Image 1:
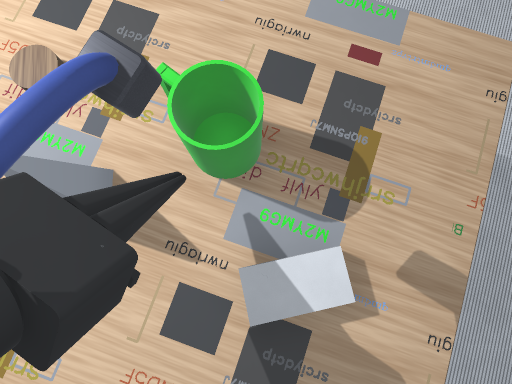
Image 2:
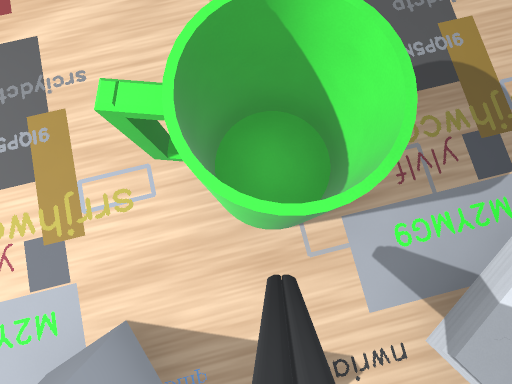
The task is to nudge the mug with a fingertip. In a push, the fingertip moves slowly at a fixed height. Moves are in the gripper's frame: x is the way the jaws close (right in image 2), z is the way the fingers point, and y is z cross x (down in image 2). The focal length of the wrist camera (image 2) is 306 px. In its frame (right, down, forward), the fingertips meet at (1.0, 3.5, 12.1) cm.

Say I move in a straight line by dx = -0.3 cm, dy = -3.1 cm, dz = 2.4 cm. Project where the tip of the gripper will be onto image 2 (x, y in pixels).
(273, 183)

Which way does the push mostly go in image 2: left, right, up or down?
up

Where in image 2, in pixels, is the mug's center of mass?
(264, 144)

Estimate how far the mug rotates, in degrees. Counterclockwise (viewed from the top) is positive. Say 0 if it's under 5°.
0
